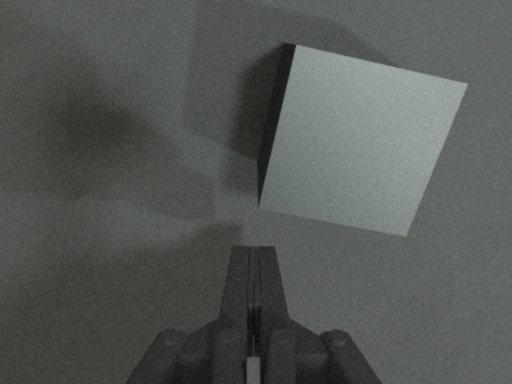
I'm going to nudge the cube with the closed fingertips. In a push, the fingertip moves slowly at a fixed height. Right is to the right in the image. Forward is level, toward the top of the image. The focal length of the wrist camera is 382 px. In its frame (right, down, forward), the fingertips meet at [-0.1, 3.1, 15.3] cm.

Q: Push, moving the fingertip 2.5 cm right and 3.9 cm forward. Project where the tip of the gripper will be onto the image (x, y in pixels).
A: [321, 179]

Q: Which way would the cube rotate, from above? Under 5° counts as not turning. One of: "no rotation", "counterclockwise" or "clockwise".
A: no rotation

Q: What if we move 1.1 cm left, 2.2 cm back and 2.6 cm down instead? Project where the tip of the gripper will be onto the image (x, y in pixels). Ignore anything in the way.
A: [231, 277]
